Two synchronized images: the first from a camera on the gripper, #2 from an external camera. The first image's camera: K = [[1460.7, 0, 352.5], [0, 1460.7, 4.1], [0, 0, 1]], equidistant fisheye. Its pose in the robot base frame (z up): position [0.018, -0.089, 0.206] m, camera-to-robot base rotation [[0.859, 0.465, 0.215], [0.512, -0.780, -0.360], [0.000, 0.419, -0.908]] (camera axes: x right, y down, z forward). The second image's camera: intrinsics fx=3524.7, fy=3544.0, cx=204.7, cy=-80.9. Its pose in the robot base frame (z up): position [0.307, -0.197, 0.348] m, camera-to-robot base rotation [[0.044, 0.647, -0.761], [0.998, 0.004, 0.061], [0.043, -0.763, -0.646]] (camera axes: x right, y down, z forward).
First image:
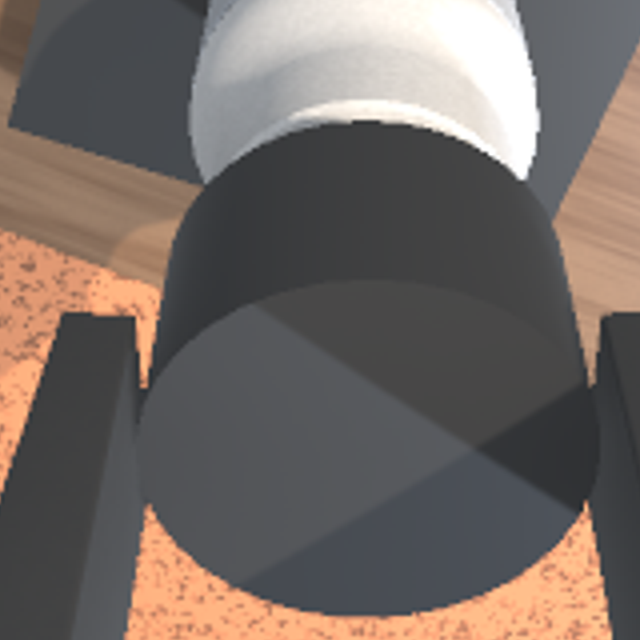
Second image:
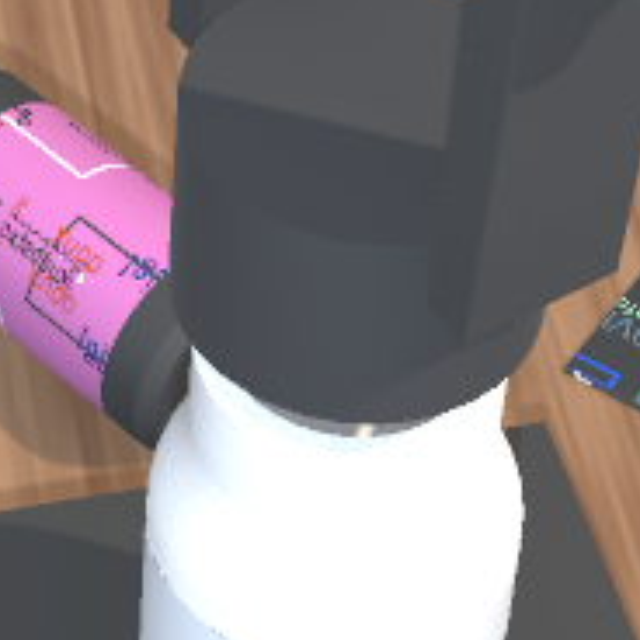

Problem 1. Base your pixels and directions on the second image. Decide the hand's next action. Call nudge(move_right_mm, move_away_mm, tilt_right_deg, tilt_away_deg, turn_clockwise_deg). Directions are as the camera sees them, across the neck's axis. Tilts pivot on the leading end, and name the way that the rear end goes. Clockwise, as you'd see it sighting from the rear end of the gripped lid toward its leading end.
nudge(0.0, 0.0, 0, 0, 0)
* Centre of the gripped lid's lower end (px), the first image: (365, 292)
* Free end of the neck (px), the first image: (365, 244)
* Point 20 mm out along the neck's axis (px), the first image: (367, 370)
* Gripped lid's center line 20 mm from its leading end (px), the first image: (368, 429)
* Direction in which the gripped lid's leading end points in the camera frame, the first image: [0.00, -0.42, 0.91]
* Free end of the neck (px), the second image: (351, 337)
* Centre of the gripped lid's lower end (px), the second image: (356, 282)
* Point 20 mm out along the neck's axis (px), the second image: (365, 197)
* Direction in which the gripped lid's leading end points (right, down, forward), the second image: [-0.04, 0.76, 0.65]
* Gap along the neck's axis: 8.1 mm
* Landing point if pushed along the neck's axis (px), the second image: (351, 337)
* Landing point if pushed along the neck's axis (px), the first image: (365, 244)
